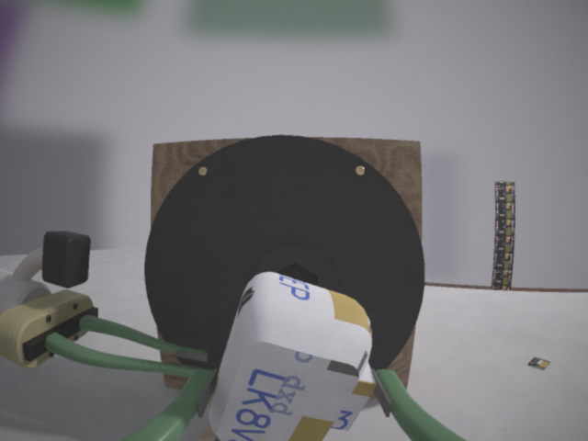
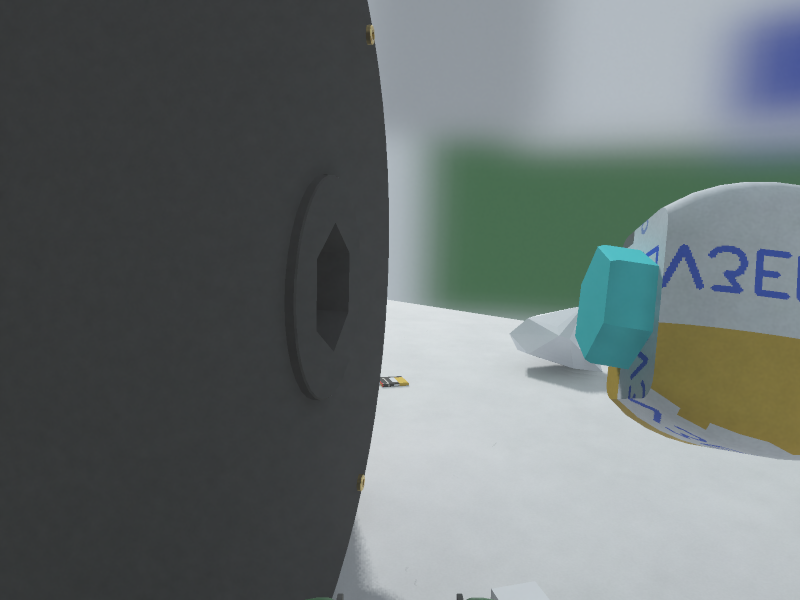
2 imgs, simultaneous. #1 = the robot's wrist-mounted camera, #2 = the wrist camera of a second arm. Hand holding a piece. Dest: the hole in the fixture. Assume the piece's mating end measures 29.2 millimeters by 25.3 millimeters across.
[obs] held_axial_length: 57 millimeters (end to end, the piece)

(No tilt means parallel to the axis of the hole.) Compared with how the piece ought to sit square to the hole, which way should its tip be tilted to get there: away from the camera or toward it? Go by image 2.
Away from the camera
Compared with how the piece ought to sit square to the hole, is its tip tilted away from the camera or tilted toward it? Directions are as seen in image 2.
Toward it
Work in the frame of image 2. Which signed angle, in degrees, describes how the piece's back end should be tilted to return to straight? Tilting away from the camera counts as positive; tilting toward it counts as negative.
-3°
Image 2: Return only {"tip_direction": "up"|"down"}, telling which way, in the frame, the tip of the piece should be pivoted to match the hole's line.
{"tip_direction": "down"}
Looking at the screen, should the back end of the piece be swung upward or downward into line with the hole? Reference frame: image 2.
upward
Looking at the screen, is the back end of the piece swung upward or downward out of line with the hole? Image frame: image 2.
downward
